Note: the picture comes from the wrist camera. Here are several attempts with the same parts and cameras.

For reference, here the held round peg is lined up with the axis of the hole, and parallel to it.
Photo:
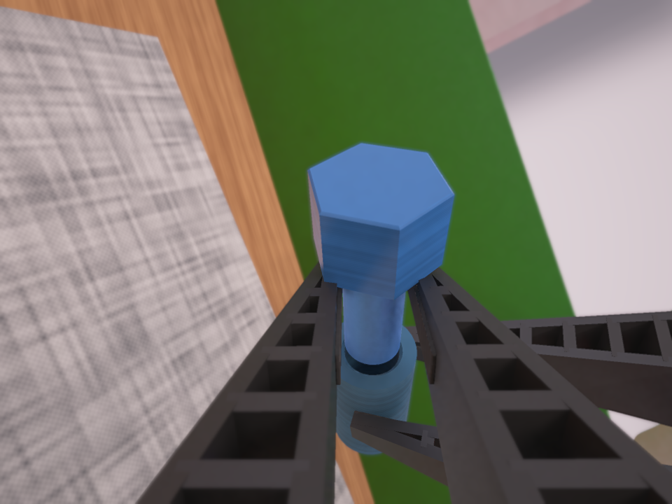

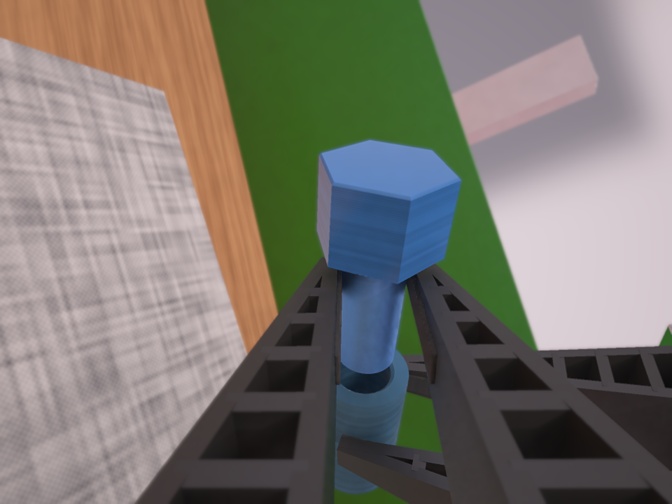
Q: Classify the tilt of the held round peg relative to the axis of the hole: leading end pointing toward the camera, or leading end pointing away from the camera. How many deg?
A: 0°

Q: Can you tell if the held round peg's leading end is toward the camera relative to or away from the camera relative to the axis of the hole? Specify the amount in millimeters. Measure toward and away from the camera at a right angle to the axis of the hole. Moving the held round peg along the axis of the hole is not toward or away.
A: 0 mm

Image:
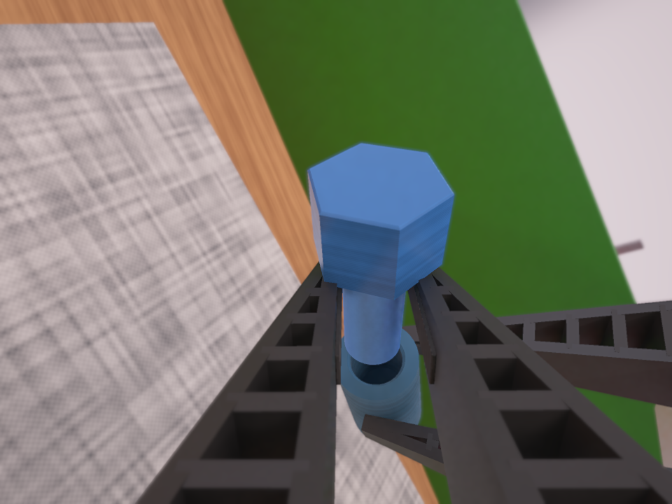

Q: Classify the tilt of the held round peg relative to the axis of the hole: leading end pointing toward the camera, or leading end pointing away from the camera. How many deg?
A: 6° toward

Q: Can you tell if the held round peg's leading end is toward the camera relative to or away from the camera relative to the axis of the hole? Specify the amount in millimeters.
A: 0 mm

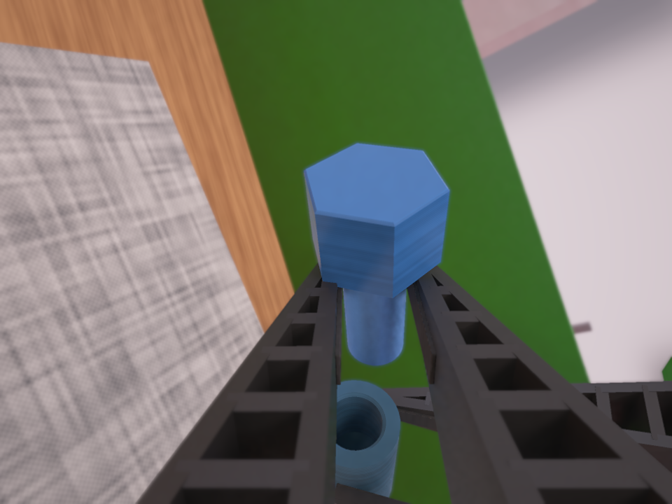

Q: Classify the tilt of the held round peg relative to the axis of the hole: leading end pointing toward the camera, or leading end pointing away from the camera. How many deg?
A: 1° toward

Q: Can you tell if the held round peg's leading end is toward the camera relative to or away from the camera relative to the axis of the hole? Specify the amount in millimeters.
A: 16 mm away

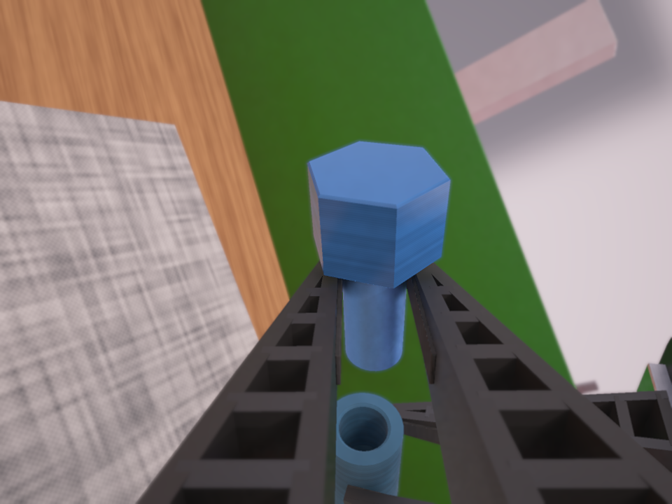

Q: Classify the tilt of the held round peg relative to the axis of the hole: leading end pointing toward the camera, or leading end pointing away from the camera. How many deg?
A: 0°

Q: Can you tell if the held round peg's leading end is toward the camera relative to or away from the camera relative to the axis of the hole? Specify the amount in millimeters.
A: 1 mm away

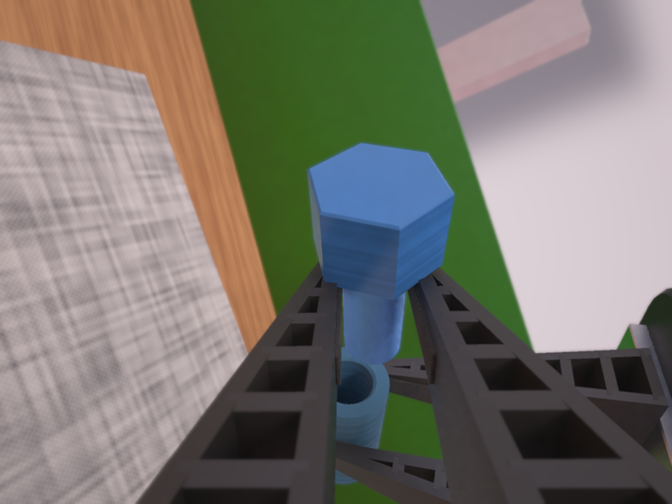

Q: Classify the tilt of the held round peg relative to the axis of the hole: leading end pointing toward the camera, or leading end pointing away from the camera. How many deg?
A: 5° away

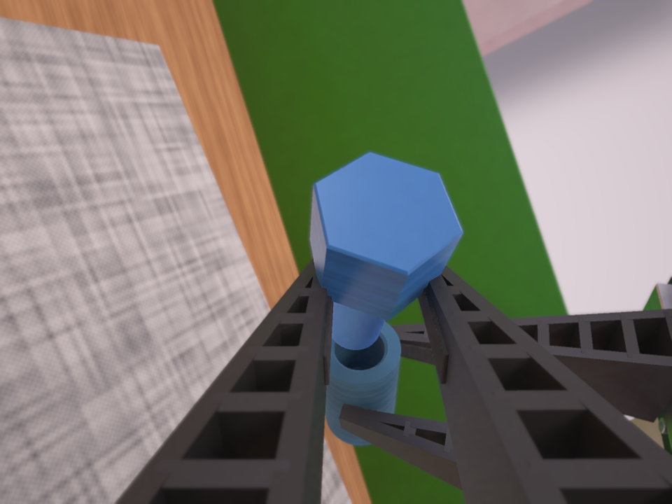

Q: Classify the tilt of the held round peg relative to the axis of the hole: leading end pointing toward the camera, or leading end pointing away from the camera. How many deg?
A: 13° away

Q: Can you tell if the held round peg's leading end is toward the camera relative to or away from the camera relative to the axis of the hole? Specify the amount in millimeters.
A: 1 mm toward

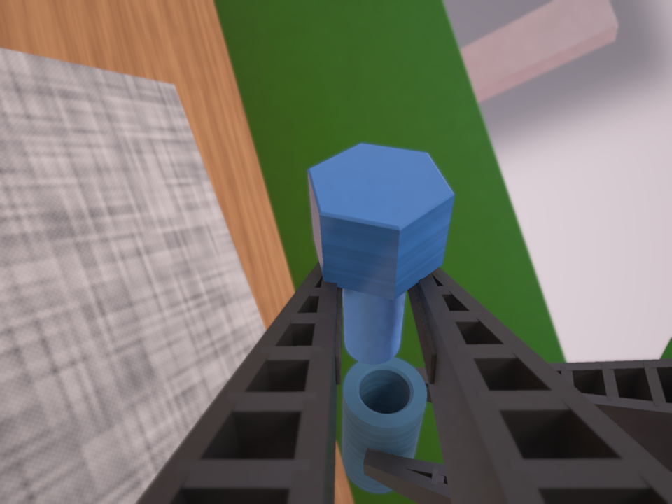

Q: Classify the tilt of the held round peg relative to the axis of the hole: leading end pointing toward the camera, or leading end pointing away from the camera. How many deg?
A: 5° away

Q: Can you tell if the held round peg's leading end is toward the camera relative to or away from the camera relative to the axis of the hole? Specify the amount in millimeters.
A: 1 mm away
